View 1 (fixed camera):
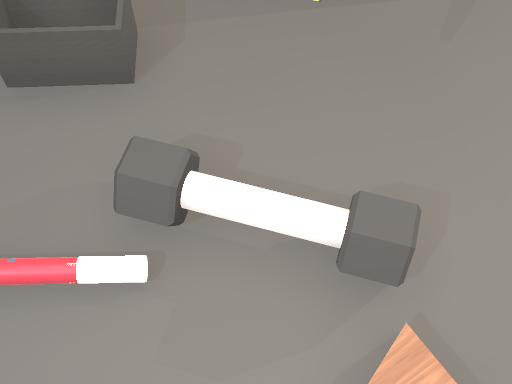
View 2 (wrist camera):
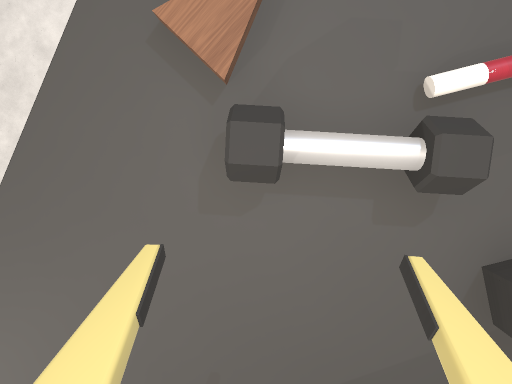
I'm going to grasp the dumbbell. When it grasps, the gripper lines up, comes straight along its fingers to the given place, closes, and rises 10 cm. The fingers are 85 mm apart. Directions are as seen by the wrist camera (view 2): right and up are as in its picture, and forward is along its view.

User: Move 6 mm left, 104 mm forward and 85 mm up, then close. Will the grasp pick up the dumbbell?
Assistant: No

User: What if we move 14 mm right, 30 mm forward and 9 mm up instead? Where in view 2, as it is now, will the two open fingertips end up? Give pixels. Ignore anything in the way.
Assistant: [214, 219] and [403, 227]

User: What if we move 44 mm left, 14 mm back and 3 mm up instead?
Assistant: [14, 248] and [281, 260]
